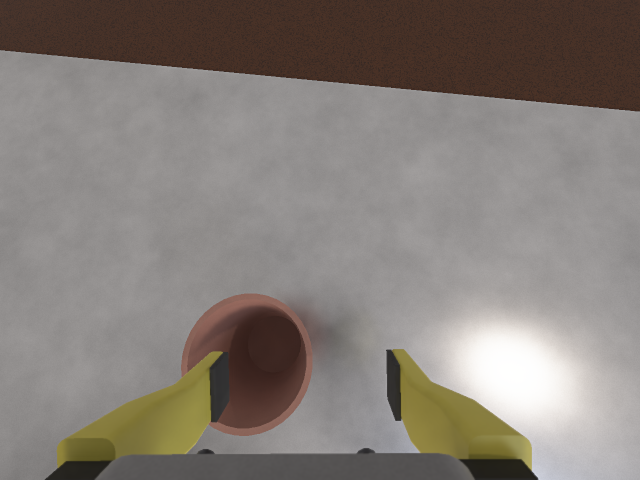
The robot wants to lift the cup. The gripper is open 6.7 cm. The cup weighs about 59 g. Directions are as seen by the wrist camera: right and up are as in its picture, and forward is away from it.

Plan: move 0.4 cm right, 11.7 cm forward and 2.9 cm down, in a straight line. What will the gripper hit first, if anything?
The cup

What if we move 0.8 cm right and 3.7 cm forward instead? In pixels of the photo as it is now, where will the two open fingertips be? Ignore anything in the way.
(265, 343) and (385, 342)

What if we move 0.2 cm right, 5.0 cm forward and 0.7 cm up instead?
(259, 324) and (369, 323)
